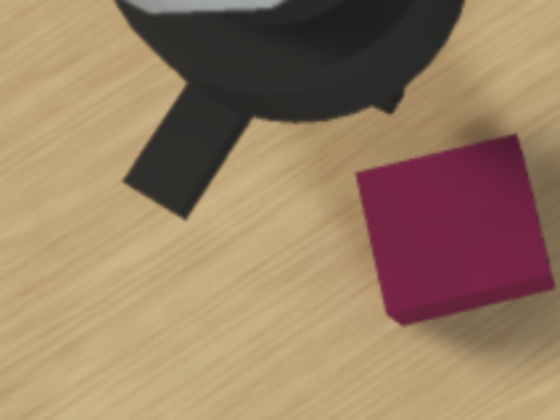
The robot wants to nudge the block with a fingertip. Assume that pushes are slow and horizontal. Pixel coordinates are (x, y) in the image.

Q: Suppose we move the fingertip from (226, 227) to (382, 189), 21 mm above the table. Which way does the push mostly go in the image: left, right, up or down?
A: right

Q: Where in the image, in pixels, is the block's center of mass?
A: (458, 232)

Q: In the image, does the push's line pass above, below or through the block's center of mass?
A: Above it

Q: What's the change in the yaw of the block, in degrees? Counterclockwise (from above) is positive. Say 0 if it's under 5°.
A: -13
